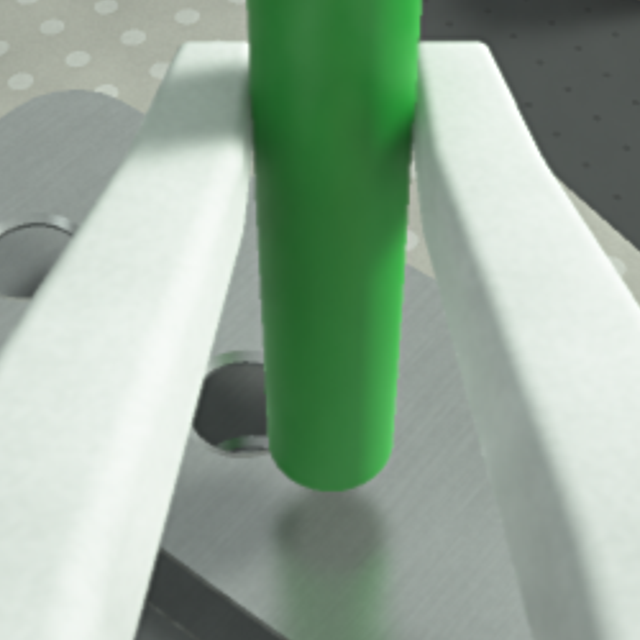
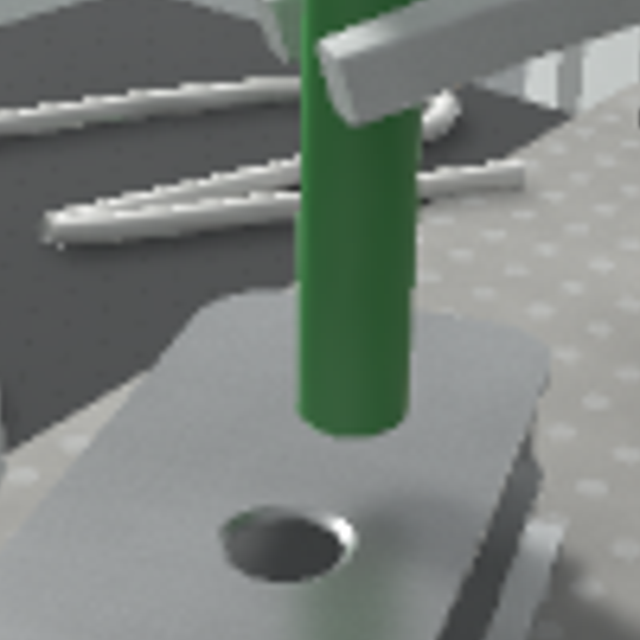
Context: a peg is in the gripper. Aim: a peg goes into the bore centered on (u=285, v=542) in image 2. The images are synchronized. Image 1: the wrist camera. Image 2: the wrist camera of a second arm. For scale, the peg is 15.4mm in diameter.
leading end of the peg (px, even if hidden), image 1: (330, 444)
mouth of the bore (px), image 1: (244, 402)
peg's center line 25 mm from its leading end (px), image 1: (331, 318)
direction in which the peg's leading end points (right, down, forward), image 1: [0.00, 0.77, 0.64]
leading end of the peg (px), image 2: (352, 414)
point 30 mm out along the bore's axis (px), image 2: (284, 340)
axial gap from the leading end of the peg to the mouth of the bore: 10.2 mm
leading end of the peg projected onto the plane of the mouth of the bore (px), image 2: (350, 478)
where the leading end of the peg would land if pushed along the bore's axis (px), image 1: (330, 488)
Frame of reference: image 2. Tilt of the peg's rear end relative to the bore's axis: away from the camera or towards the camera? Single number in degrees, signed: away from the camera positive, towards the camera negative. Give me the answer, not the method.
0
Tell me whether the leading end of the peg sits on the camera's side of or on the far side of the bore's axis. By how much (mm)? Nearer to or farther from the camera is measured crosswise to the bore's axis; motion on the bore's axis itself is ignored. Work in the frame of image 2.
16.0 mm to the far side
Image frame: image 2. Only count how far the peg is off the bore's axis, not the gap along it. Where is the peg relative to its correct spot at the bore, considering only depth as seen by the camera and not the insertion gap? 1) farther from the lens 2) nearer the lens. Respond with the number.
1
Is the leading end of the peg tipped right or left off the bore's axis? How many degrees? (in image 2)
1 deg left
